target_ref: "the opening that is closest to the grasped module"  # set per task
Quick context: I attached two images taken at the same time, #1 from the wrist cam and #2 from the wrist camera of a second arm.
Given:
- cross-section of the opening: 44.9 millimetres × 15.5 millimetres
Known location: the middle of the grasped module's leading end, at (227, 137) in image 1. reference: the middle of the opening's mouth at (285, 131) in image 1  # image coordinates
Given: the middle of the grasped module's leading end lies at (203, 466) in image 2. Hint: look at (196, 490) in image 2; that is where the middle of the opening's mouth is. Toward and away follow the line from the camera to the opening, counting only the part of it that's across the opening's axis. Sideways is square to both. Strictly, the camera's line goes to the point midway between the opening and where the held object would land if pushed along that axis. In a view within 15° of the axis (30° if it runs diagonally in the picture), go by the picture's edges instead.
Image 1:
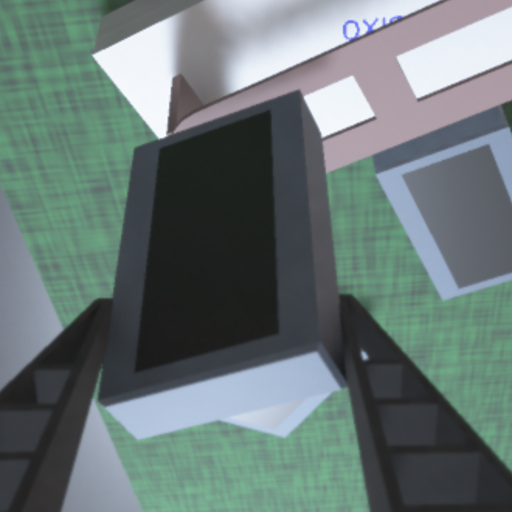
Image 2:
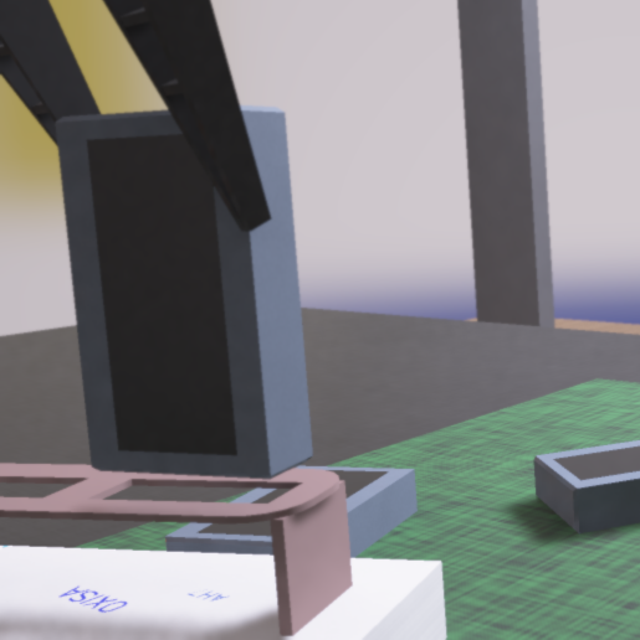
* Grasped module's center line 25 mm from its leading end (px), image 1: (225, 208)
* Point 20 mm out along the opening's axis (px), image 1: (288, 183)
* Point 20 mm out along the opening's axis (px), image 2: (188, 404)
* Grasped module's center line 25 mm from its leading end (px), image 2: (192, 351)
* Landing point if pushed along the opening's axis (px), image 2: (206, 508)
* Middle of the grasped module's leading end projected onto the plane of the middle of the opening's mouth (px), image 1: (228, 114)
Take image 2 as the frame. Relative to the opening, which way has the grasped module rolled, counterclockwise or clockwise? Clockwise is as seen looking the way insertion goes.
Clockwise
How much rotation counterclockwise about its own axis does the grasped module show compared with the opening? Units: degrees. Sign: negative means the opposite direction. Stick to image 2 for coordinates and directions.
-5
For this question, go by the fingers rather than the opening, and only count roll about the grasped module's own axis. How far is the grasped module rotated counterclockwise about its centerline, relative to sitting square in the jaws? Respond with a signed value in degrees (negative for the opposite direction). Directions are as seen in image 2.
23
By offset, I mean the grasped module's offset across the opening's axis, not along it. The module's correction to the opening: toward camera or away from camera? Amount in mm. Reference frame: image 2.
Away from camera, 15.8 mm.
